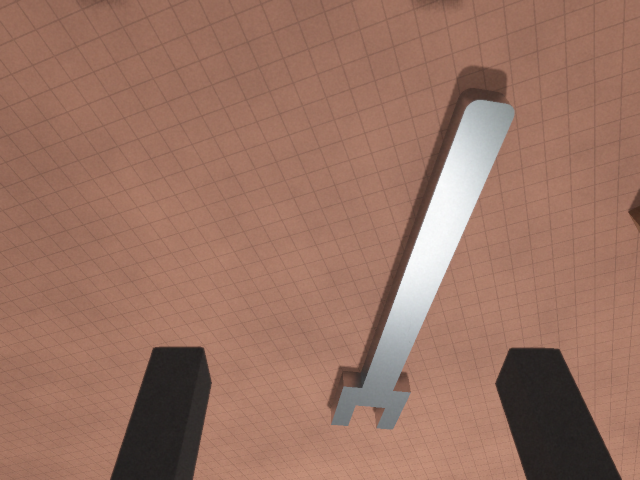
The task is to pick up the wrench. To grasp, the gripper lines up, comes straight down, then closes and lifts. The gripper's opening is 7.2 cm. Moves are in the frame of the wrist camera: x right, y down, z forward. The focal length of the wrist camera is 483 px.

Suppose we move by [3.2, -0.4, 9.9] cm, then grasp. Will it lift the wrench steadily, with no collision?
Yes.

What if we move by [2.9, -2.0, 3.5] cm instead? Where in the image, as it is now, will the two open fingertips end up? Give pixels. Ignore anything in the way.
[325, 269] and [549, 271]

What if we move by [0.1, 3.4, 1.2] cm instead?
[224, 474] and [488, 474]

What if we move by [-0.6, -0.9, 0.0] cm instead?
[184, 323] and [475, 324]

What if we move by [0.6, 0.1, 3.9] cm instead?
[255, 334] and [474, 335]

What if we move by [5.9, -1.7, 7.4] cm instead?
[399, 271] and [578, 272]

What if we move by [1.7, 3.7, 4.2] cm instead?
[289, 439] and [504, 439]
